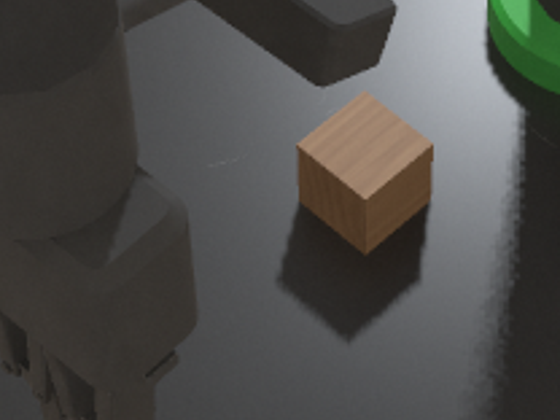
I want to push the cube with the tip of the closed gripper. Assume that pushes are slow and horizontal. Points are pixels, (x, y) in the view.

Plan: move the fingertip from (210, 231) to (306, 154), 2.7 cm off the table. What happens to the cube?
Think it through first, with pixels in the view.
In the view, it goes mostly right.
The center of mass is at (365, 172). Projected to the push's height, it's at (365, 158).
The push's line passes above the center of mass.
Pushing right, above the center of mass, turns it clockwise.
Answer: It slides, and turns clockwise by about 10° (seen from above).
